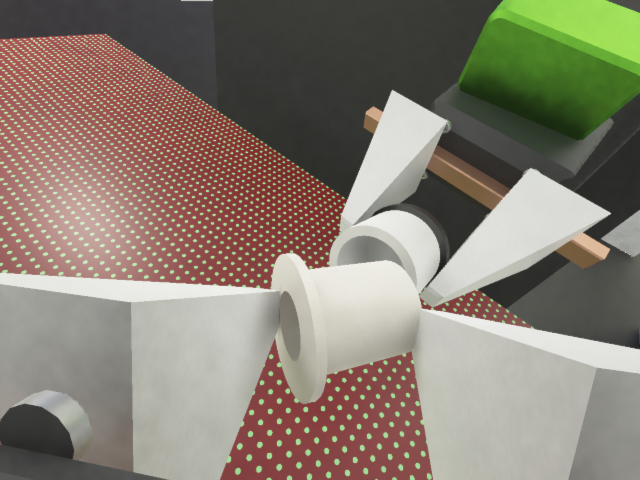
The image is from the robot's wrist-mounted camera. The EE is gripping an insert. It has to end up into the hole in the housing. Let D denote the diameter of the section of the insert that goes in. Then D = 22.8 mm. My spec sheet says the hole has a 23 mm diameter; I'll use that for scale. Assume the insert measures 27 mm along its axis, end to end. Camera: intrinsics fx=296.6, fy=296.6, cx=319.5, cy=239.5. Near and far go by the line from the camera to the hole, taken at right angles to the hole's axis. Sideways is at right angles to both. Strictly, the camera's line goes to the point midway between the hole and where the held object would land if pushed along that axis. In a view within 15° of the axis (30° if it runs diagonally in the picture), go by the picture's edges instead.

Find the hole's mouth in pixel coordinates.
(368, 272)
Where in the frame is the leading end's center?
(390, 305)
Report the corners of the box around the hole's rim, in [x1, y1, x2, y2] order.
[337, 235, 405, 307]
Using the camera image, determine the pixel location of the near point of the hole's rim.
(392, 249)
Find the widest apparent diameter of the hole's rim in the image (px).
78
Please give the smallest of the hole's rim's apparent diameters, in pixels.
62
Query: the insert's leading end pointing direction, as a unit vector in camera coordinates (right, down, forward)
[0.92, -0.07, 0.39]
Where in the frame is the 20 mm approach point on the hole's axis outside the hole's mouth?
(330, 301)
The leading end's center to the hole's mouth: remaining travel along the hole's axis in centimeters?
1.1 cm
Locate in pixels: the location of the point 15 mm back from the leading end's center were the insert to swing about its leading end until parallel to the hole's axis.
(360, 337)
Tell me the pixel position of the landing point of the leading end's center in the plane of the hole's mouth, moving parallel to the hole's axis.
(407, 288)
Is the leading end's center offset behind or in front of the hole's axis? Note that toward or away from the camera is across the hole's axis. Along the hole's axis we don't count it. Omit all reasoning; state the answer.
in front
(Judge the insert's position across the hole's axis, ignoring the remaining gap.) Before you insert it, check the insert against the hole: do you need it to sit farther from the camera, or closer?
Farther
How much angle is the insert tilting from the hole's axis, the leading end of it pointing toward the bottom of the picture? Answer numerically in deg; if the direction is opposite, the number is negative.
26.3
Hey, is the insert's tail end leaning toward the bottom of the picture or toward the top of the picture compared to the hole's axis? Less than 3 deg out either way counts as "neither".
up
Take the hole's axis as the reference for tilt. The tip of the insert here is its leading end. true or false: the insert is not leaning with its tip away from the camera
true
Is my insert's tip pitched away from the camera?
No.
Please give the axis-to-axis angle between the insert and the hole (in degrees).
30.3
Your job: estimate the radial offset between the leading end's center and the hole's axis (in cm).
1.2
